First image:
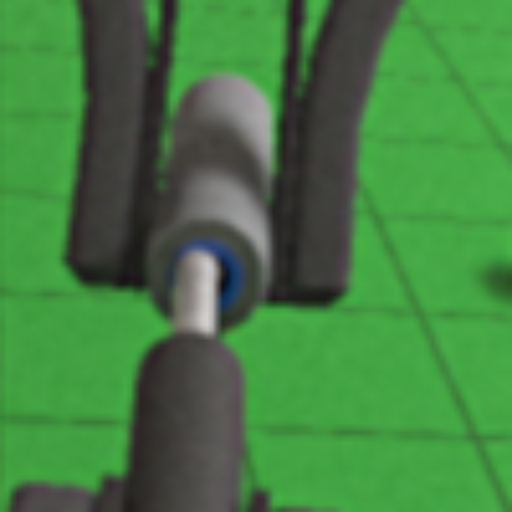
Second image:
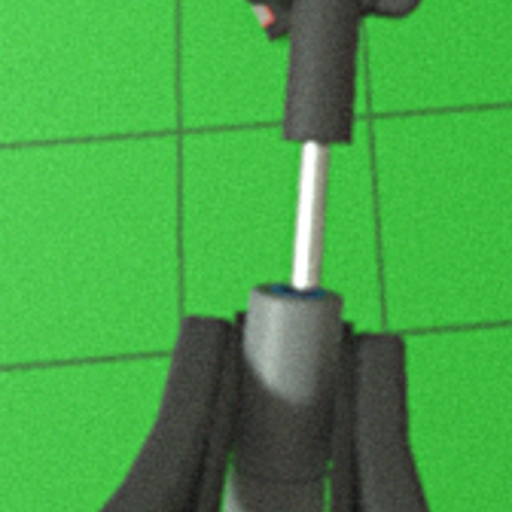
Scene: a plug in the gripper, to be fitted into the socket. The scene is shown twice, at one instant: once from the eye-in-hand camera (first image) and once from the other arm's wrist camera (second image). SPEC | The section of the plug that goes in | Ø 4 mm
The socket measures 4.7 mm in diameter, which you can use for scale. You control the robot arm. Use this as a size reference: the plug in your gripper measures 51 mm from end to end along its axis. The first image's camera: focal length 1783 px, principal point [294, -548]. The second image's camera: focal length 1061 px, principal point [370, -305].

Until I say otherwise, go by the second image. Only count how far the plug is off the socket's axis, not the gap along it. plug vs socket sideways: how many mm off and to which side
1 mm, right
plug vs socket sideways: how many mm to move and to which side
1 mm, left
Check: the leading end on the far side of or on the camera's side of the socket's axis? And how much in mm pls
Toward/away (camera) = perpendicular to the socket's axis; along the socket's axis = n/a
1 mm to the camera's side
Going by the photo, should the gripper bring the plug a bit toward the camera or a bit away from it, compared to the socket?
A bit away from the camera, 1 mm.
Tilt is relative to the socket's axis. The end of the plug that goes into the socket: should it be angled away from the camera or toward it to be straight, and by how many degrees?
Away from the camera, 7.2°
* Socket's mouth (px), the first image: [206, 276]
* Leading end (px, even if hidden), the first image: [196, 266]
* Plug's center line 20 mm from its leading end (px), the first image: [189, 395]
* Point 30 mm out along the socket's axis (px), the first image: [189, 440]
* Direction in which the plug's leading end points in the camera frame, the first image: [-0.02, -0.12, 0.99]
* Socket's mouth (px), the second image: [297, 291]
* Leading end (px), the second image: [305, 290]
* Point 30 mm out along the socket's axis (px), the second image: [322, 51]
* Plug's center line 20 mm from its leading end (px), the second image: [318, 126]
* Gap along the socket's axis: 0 mm
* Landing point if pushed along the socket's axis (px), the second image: [305, 294]
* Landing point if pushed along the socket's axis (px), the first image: [197, 264]
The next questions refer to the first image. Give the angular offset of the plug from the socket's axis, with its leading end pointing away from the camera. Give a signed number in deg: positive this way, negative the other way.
-7.2
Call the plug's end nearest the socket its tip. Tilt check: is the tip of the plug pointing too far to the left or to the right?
left
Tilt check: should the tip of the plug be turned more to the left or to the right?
right
